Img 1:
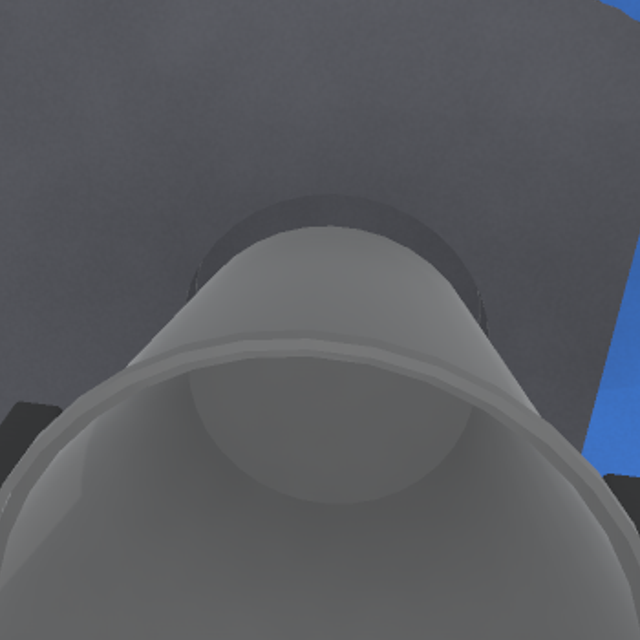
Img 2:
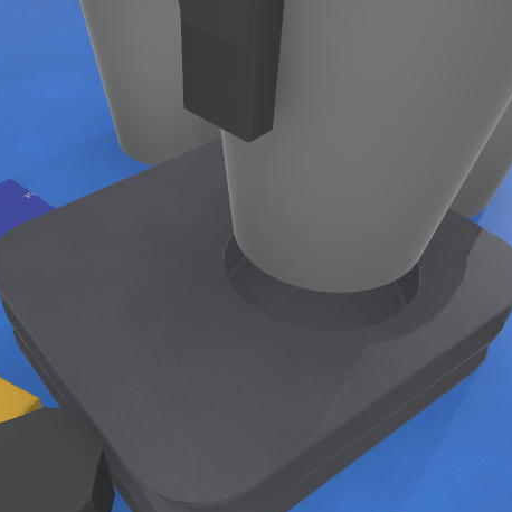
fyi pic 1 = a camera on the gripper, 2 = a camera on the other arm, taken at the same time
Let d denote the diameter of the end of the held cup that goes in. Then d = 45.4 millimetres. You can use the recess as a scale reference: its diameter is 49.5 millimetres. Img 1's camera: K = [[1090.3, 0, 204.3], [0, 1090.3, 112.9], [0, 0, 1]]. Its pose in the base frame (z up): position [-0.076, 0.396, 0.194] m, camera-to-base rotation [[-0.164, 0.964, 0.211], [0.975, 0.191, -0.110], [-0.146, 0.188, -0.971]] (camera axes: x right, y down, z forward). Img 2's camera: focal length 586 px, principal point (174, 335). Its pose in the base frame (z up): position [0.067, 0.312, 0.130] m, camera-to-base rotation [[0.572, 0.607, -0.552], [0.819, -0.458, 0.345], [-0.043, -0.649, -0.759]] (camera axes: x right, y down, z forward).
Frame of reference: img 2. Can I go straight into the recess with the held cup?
Yes. It's lined up and straight, so push it straight in.
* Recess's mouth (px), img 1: (332, 342)
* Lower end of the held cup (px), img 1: (329, 369)
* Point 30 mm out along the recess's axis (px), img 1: (324, 430)
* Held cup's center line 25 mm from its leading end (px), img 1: (323, 449)
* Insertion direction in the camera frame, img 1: [0.15, -0.19, 0.97]
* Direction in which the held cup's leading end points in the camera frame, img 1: [0.15, -0.19, 0.97]
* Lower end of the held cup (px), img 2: (326, 226)
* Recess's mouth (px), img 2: (320, 258)
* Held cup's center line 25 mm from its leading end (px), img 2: (345, 132)
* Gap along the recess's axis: 10.4 mm
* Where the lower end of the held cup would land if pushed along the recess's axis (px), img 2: (320, 258)
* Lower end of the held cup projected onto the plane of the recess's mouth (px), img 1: (332, 342)
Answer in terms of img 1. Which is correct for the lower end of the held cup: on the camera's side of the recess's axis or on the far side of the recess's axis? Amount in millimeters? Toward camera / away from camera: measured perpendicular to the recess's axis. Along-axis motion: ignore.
0.0 mm
